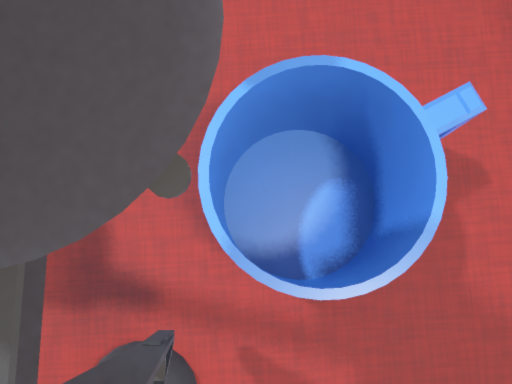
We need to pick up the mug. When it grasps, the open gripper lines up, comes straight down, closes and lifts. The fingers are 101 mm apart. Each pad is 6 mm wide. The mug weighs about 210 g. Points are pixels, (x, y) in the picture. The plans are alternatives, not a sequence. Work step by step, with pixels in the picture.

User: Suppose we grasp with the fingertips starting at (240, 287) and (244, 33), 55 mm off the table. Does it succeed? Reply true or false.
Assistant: Way in: clear.
The fingers overlap it by 26 mm from their tips.
They meet a corner or a slope.
That's too steep for friction to hold.
Answer: false

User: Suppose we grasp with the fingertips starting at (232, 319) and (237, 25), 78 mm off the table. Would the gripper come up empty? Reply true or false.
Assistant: Way in: clear.
The fingers overlap it by 3 mm from their tips.
They meet a corner or a slope.
That's too steep for friction to hold.
Answer: true

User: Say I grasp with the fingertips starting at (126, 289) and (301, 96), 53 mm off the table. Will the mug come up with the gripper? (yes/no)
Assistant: Way in: a finger hits the mug at (305, 60).
Answer: no

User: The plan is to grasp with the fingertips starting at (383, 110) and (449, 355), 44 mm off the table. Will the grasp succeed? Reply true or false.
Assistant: Way in: clear.
The fingers overlap it by 37 mm from their tips.
Width at the pads: 12 mm
Once gripped, the pads press on it head-on.
Weight: about 210 g
Center of mass: (318, 187), 33 mm horizontally from the middle of where it's gripped
The pads can hold that.
Answer: true

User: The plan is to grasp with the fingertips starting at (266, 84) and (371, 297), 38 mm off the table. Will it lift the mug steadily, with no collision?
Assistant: Way in: clear.
The fingers overlap it by 43 mm from their tips.
Width at the pads: 80 mm
Once gripped, the pads press on it head-on.
Weight: about 210 g
Center of mass: (318, 187), 4 mm horizontally from the middle of where it's gripped
The pads can hold that.
Answer: Yes.

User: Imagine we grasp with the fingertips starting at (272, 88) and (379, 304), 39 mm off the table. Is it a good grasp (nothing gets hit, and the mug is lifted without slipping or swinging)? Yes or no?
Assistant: Way in: clear.
The fingers overlap it by 42 mm from their tips.
Width at the pads: 80 mm
Once gripped, the pads press on it head-on.
Weight: about 210 g
Center of mass: (318, 187), 4 mm horizontally from the middle of where it's gripped
The pads can hold that.
Answer: Yes

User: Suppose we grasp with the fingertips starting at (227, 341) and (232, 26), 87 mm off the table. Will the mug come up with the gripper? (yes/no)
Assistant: Way in: clear.
Between the pads: nothing. They close 5 mm short of it.
Answer: no

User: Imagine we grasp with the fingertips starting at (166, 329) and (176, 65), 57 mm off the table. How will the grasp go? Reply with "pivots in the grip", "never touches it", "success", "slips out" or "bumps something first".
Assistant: Way in: clear.
Between the pads: nothing. They close 10 mm to the side of it.
Answer: never touches it
